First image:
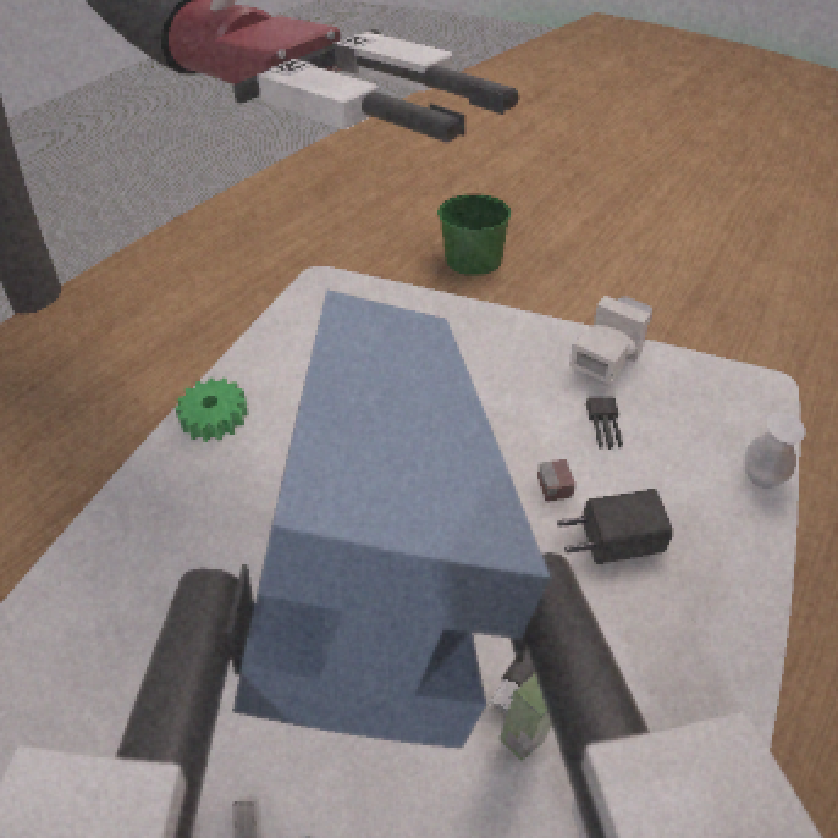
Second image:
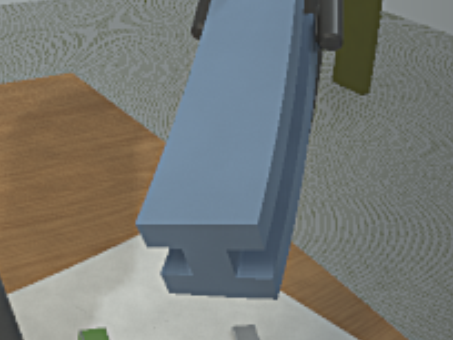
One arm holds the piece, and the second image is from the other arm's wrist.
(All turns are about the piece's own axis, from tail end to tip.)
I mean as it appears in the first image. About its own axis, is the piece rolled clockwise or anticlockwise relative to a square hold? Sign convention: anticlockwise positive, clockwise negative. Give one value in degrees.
-17
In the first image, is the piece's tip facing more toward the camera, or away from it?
away
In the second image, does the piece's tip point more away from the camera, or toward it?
toward
